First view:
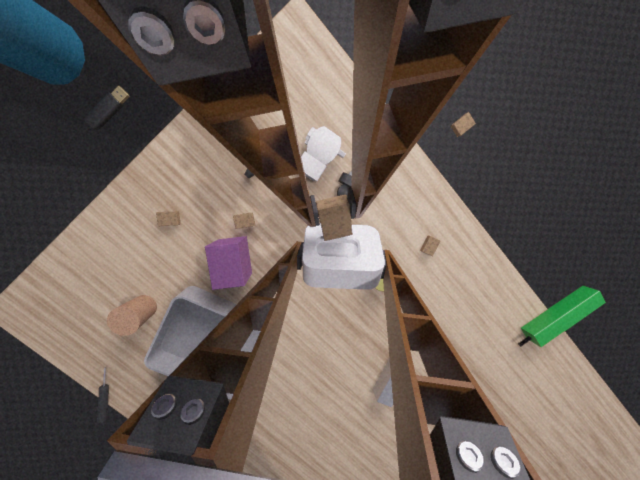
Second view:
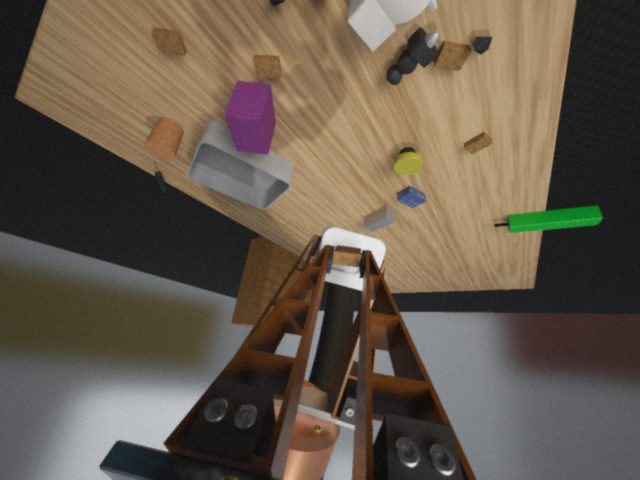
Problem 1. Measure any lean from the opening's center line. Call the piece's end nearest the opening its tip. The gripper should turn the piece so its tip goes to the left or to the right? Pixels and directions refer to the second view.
So the tip goes to the left.
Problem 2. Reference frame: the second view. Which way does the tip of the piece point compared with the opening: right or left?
Right
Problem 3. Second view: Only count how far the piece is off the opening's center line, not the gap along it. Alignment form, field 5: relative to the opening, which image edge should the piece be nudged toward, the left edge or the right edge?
Left edge
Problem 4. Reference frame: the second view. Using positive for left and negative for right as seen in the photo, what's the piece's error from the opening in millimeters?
-1.7 mm
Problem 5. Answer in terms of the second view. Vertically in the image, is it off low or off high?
High
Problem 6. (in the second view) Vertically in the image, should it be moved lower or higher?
Lower
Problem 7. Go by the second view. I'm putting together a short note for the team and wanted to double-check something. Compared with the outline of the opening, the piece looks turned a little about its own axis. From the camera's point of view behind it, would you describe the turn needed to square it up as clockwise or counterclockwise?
Clockwise
